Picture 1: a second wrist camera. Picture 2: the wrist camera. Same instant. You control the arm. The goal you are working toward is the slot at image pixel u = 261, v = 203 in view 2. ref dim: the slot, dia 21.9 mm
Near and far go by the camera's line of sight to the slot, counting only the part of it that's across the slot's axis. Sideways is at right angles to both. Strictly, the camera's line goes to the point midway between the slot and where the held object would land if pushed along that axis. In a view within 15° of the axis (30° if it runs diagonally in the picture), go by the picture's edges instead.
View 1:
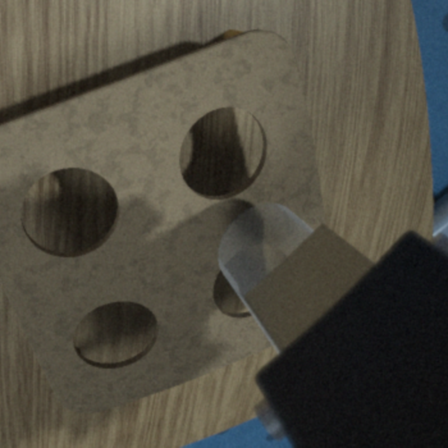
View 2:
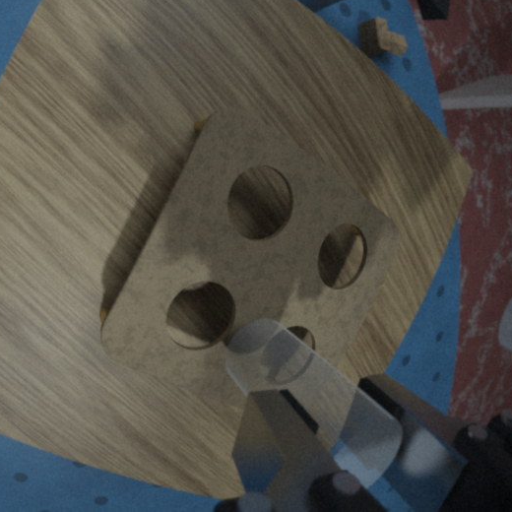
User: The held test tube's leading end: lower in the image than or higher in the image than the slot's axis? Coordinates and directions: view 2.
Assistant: Lower
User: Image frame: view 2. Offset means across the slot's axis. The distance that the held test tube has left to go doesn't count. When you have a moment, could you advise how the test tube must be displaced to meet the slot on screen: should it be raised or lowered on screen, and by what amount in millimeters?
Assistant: Raised, 36.4 mm
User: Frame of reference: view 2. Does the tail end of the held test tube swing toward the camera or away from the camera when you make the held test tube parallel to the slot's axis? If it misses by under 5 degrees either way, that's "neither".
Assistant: neither
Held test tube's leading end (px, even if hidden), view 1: [258, 244]
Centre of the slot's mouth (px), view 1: [116, 336]
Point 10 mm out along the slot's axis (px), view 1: [123, 361]
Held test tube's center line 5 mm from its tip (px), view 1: [267, 253]
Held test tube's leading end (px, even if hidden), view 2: [255, 350]
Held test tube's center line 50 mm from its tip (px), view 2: [355, 455]
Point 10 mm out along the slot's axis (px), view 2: [278, 208]
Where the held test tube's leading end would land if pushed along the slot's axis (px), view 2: [244, 337]
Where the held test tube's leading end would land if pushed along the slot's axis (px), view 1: [243, 227]
